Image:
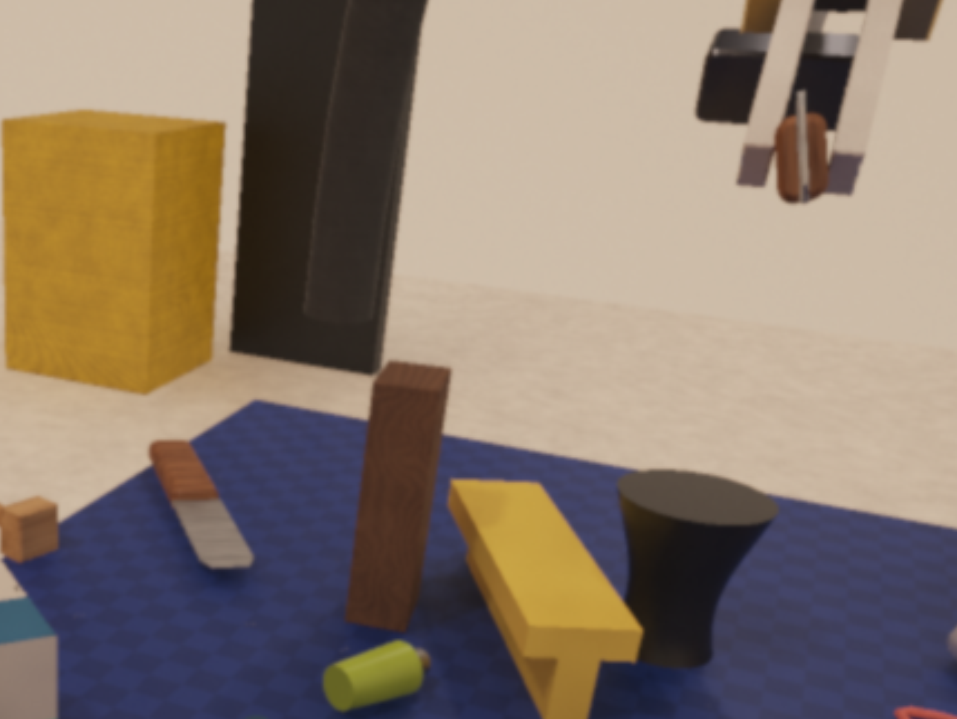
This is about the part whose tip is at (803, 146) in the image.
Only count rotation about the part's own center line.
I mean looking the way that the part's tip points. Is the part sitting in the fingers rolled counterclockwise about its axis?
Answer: no
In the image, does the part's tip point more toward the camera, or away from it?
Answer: toward
